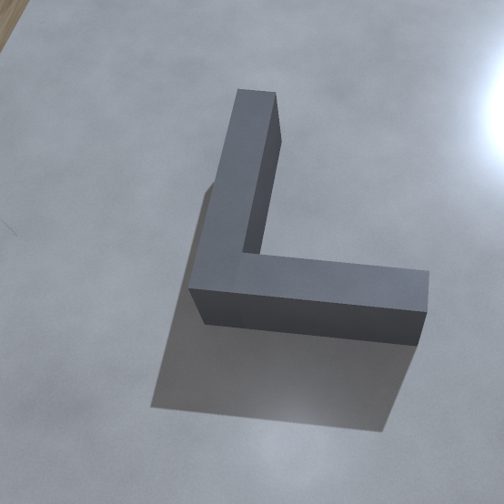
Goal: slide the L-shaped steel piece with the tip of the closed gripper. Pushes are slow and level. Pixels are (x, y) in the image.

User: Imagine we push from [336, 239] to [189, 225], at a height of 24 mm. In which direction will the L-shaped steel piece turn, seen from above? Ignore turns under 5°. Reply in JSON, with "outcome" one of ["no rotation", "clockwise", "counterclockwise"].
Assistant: {"outcome": "no rotation"}
